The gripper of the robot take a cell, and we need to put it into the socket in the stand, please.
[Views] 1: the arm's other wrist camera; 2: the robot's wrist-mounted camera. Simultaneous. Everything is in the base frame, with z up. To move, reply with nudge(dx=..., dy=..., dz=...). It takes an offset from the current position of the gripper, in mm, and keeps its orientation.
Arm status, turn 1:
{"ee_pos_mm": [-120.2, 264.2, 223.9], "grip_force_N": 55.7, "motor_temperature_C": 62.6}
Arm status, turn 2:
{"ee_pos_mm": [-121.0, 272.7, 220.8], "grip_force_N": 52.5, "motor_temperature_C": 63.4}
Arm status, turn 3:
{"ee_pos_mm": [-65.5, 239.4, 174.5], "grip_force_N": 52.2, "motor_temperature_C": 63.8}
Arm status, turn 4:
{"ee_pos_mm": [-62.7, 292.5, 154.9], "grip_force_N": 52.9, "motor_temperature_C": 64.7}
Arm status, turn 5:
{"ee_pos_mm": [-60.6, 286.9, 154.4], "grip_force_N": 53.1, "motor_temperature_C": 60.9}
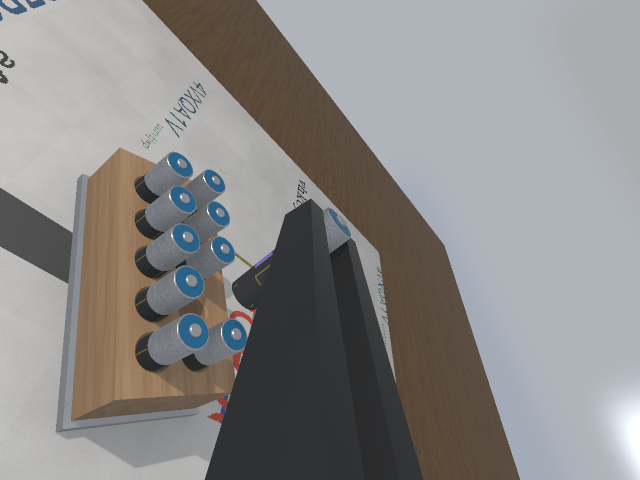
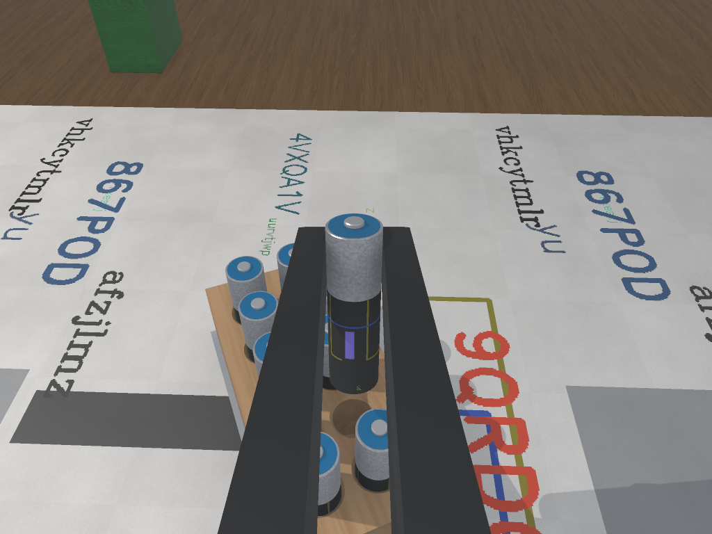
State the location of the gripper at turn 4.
[-62.7, 292.5, 154.9]

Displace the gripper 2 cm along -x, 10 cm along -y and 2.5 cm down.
nudge(dx=-20.0, dy=-100.0, dz=-25.0)

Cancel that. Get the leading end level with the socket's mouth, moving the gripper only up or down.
nudge(dx=0.0, dy=0.0, dz=-35.5)
